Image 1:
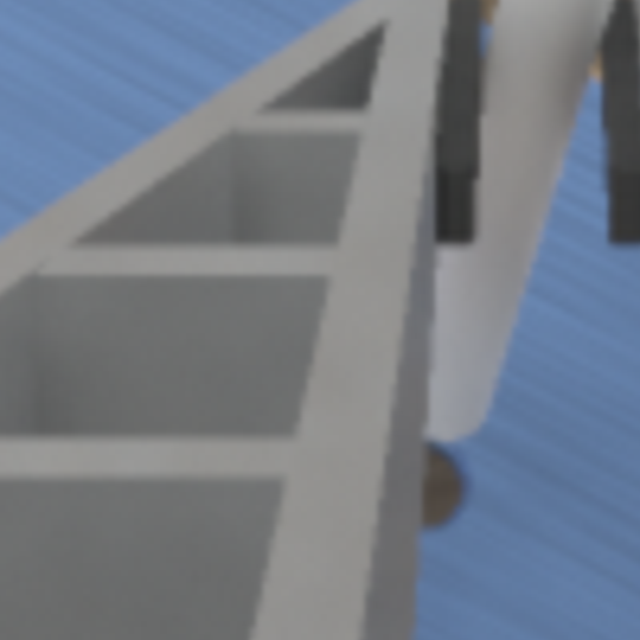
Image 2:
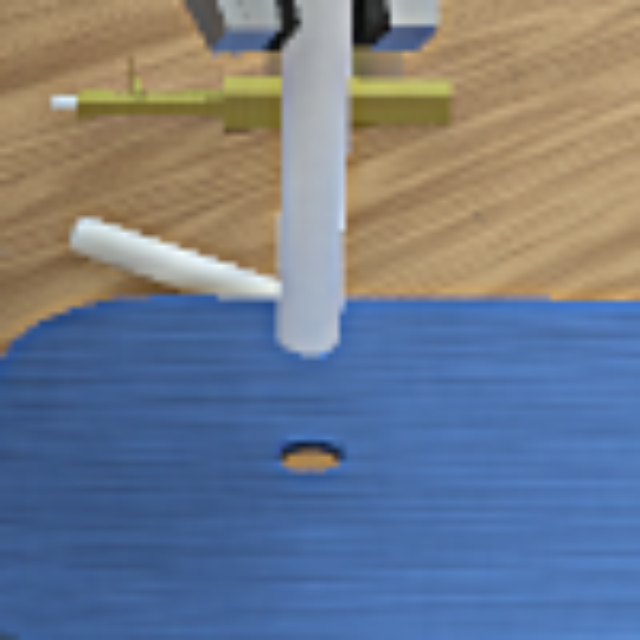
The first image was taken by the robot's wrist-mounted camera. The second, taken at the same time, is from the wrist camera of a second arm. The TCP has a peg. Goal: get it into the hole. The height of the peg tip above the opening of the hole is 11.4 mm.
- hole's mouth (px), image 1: [417, 480]
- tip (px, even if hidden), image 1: [439, 406]
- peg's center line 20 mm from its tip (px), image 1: [496, 206]
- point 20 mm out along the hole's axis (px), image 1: [457, 344]
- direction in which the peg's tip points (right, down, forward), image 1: [-0.17, 0.69, 0.70]
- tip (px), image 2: [308, 343]
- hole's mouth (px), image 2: [310, 451]
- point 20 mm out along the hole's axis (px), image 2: [307, 256]
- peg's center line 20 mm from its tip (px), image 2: [314, 152]
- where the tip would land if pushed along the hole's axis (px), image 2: [310, 451]
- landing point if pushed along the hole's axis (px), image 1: [417, 481]

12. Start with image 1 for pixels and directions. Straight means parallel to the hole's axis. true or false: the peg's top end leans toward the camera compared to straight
false

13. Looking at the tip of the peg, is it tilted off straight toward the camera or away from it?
Toward
